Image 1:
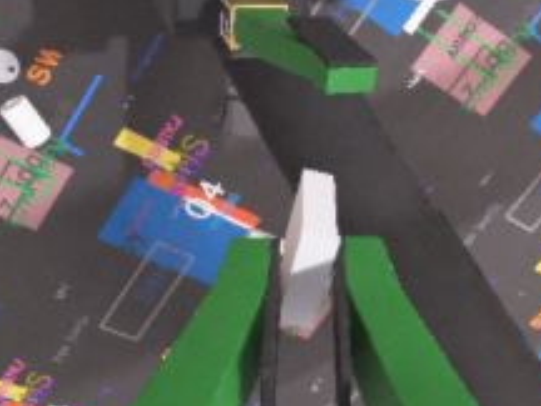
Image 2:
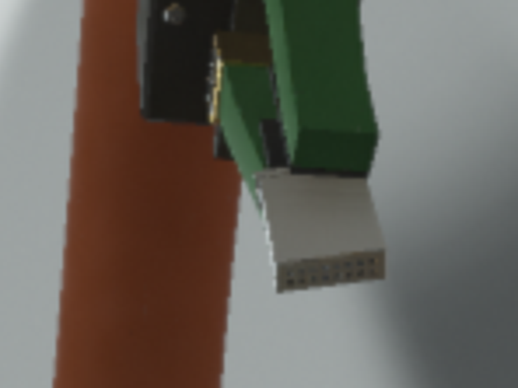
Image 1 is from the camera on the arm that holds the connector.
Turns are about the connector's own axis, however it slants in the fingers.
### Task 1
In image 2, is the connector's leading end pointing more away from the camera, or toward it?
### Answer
Toward
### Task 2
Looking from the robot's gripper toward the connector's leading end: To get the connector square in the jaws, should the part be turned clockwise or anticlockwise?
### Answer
Anticlockwise
